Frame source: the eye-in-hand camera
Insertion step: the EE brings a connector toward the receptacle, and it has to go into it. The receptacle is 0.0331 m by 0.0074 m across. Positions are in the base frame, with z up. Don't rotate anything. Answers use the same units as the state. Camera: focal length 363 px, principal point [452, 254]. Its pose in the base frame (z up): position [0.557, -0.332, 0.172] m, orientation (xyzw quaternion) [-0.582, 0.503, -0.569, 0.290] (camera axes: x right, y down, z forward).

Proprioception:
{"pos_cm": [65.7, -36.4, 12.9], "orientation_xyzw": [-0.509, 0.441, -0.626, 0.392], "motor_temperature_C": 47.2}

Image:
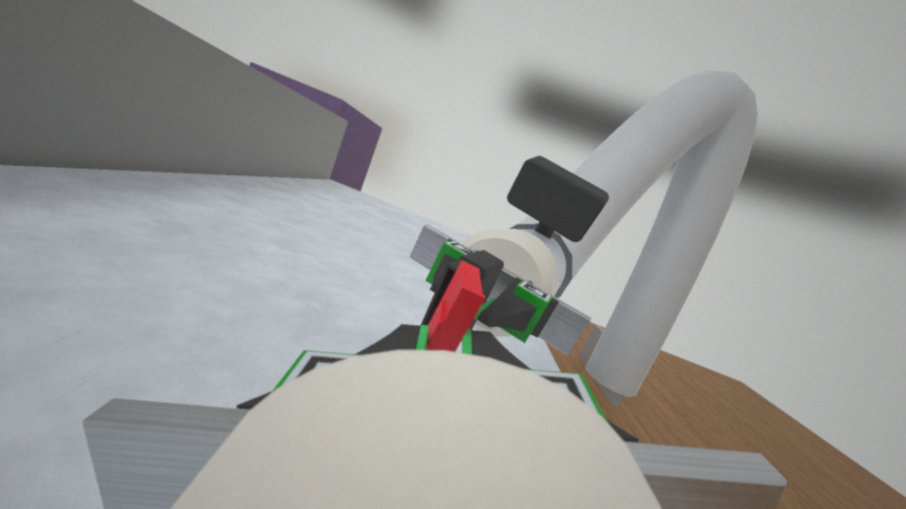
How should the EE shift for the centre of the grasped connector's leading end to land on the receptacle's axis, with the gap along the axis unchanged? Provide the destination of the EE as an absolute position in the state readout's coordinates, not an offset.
[66.0, -36.1, 12.3]
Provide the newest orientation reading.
[-0.509, 0.441, -0.626, 0.392]
